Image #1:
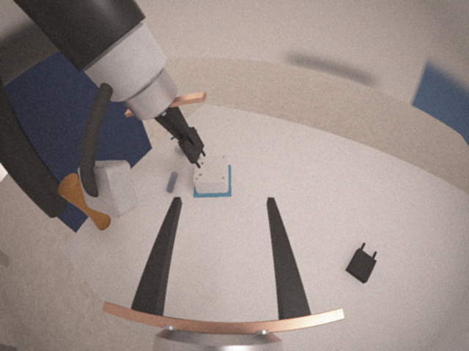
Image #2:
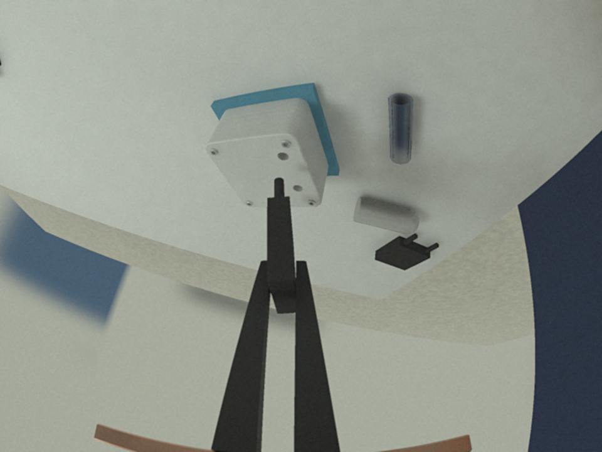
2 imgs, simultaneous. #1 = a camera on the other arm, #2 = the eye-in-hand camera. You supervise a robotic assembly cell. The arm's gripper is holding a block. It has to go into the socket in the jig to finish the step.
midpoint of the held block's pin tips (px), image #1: (202, 161)
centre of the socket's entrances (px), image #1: (201, 168)
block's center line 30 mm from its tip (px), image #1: (193, 147)
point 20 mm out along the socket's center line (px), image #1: (199, 159)
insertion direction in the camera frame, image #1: [0.03, 0.67, 0.74]
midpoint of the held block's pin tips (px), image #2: (280, 197)
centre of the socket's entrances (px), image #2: (291, 173)
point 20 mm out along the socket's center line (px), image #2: (281, 205)
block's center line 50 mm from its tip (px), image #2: (284, 292)
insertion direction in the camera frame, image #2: [0.19, -0.85, 0.49]
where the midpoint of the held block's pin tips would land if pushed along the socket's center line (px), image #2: (286, 177)
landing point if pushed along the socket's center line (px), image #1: (203, 167)
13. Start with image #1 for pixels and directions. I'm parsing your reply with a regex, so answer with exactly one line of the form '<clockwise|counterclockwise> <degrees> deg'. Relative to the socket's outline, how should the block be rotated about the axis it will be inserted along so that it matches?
counterclockwise 14.8 deg
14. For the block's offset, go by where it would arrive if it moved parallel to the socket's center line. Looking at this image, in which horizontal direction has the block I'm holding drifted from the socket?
To the right.
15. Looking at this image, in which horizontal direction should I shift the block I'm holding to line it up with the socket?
To the left.
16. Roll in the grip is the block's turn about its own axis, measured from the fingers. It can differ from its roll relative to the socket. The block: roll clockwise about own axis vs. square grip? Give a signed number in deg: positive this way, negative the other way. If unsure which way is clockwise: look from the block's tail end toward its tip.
-1.4
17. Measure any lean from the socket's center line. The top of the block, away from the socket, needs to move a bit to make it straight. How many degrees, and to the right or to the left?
15.5° to the right
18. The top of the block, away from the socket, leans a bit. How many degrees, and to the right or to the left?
15.5° to the left
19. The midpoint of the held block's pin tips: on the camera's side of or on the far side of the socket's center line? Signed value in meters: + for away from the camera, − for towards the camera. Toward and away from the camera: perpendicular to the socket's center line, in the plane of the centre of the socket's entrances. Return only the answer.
+0.0022
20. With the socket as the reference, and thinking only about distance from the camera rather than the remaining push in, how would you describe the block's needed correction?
Closer to the camera
